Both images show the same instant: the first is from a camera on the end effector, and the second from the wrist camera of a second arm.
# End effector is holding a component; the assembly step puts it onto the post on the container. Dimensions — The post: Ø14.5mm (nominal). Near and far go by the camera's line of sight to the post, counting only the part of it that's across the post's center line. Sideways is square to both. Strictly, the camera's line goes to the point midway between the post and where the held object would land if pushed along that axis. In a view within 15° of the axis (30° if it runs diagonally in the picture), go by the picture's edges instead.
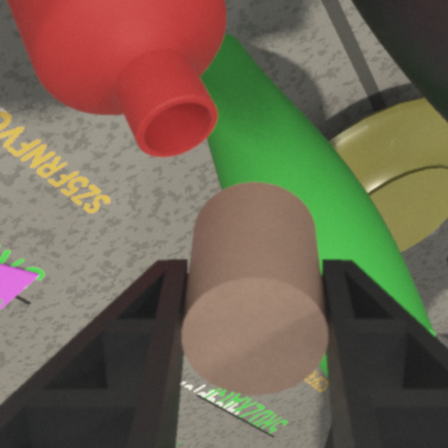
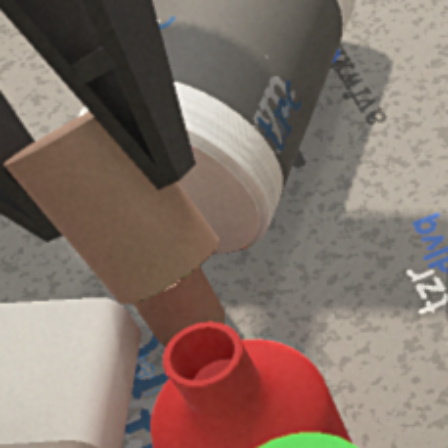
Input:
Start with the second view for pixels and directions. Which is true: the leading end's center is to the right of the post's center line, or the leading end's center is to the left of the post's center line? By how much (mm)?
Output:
right, 2.7 mm

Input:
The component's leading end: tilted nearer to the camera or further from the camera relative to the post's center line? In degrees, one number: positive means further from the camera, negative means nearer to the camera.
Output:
-33.9

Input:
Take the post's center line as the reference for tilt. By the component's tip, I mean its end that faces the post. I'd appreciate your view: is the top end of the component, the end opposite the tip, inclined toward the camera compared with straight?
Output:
No

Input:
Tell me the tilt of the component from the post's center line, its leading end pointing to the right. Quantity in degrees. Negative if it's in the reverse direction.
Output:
6.4
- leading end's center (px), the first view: (254, 234)
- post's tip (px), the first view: (178, 128)
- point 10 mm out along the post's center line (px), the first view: (200, 172)
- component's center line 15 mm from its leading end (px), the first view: (254, 292)
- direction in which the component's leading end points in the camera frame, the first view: [0.00, -0.45, 0.89]
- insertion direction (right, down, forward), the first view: [-0.40, -0.72, 0.56]
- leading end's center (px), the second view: (170, 271)
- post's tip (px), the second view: (202, 353)
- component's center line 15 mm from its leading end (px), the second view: (107, 189)
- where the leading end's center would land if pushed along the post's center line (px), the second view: (220, 353)
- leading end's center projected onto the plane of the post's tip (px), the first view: (196, 123)
